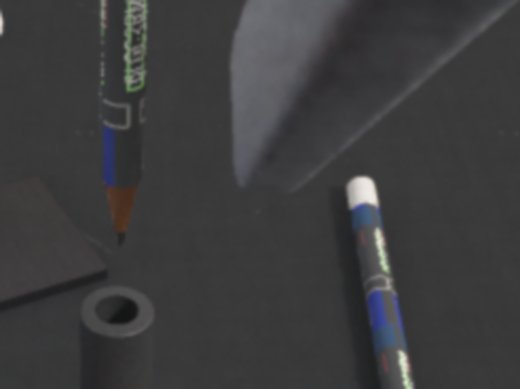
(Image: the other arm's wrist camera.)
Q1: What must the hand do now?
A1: It's lined up and straight, so slide it straight in.
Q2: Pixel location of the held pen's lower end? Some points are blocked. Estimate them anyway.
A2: (120, 245)
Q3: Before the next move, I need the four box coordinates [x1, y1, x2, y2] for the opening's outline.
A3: [95, 295, 139, 324]
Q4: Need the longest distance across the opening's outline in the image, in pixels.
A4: 44 px
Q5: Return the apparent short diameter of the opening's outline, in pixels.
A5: 30 px
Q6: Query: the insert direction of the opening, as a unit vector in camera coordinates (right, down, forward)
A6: [0.03, 0.79, 0.62]
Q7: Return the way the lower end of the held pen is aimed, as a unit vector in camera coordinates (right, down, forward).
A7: [0.03, 0.78, 0.62]
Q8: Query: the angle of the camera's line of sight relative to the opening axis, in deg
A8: 48°
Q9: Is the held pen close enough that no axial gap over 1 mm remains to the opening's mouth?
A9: no
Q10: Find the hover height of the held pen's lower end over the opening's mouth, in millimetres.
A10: 19 mm
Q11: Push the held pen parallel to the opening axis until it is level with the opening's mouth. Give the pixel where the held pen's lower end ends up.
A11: (119, 309)
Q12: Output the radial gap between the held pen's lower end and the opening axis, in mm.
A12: 0 mm
